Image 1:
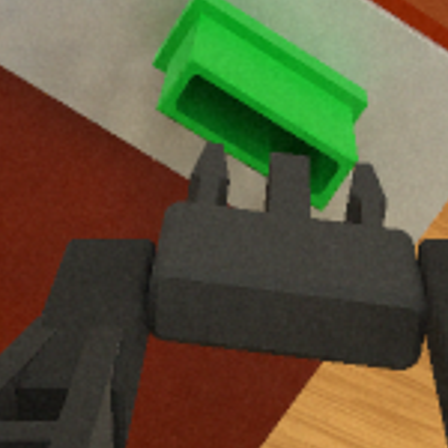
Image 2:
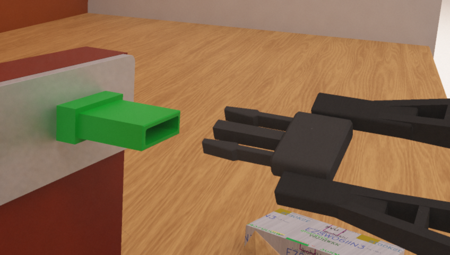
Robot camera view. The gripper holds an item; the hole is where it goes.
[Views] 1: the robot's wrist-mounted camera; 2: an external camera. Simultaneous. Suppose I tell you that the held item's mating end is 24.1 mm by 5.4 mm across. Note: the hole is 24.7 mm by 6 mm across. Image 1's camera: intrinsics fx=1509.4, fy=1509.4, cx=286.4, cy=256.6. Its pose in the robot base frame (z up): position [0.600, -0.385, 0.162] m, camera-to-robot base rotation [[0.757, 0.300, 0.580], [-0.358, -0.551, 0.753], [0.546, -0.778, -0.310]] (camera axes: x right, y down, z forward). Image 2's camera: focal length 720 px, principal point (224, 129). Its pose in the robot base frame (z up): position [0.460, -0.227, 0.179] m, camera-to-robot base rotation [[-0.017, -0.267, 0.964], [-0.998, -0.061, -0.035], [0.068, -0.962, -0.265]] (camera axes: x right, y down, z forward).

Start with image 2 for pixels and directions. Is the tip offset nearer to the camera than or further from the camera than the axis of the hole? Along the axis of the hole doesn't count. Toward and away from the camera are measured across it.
further
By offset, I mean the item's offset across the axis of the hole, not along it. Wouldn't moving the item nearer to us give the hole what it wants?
Yes
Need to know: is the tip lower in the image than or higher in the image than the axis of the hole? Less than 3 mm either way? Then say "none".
higher
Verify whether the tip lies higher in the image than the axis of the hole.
yes
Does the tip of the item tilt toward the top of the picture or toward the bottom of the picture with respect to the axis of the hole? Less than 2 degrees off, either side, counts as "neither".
neither
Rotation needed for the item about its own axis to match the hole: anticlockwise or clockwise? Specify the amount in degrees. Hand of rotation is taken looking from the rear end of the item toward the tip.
25 degrees clockwise
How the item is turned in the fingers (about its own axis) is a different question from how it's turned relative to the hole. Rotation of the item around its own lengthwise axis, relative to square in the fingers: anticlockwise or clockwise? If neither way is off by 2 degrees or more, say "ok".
clockwise
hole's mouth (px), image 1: (257, 136)
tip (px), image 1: (286, 172)
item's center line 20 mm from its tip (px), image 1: (286, 227)
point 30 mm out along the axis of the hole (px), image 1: (253, 208)
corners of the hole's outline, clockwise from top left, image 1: (194, 71), (342, 164), (318, 198), (171, 107)
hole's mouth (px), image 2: (162, 130)
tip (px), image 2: (215, 129)
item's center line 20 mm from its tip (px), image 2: (267, 138)
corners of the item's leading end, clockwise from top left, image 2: (226, 105), (228, 117), (203, 153), (201, 141)
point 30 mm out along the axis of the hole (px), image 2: (237, 144)
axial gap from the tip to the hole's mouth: 20.0 mm
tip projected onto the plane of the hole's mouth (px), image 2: (166, 120)
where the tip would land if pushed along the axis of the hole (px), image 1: (286, 127)
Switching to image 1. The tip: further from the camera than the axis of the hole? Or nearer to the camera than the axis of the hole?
nearer
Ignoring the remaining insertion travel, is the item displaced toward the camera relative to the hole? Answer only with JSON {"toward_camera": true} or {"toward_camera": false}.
{"toward_camera": true}
